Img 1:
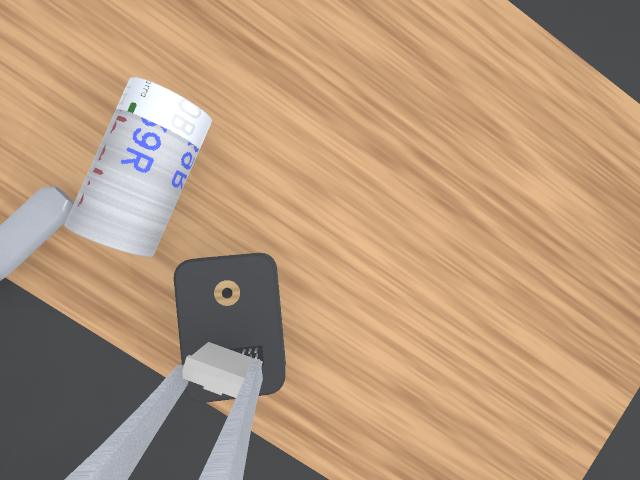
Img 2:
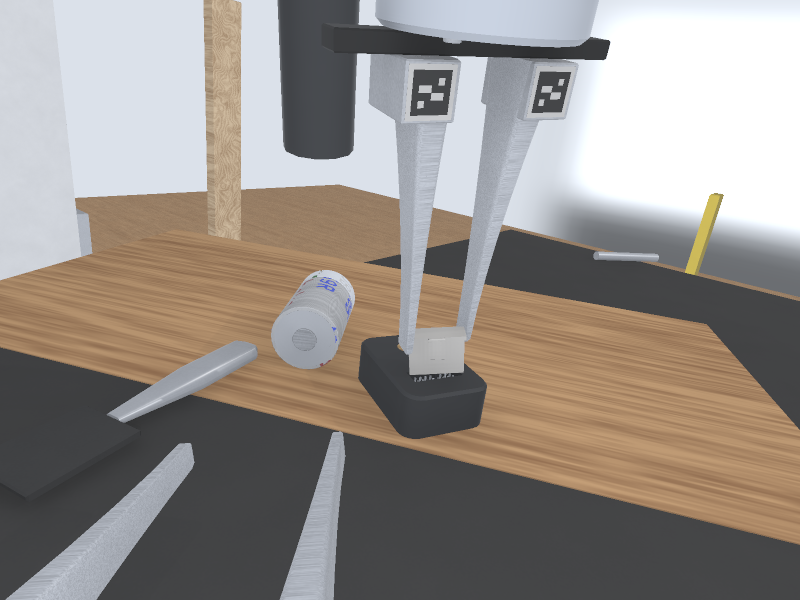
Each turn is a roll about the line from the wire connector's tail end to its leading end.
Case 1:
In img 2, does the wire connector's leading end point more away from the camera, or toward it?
Away

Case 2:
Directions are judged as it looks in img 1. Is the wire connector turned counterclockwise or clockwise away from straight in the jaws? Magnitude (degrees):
Clockwise, 23 deg
